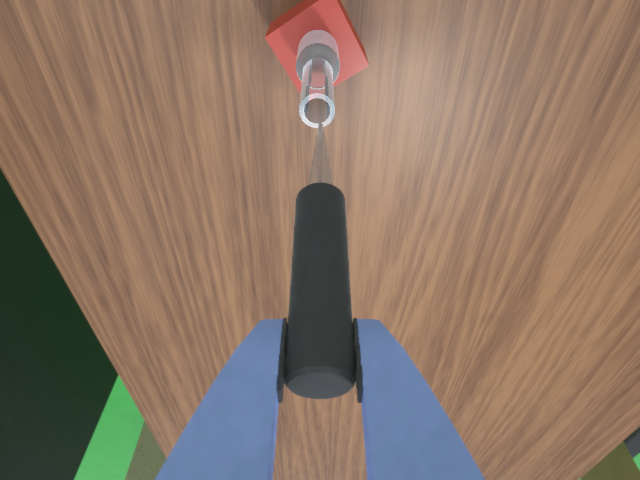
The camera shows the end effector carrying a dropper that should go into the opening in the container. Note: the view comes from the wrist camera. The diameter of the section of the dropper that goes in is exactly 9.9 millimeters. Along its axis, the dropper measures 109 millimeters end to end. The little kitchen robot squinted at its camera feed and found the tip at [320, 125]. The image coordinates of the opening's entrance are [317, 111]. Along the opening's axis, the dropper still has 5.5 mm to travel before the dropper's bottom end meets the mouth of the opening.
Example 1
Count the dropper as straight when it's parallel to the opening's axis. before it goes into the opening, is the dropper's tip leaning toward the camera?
yes
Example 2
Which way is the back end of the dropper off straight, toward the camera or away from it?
Away from the camera, by 7°.
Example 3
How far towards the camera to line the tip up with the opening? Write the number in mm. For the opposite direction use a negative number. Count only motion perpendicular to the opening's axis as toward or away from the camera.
3.7
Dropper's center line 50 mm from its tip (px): [320, 208]
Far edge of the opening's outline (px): [317, 123]
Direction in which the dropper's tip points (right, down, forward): [0.00, -0.73, 0.68]
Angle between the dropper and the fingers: 8°
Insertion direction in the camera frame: [0.00, -0.65, 0.76]
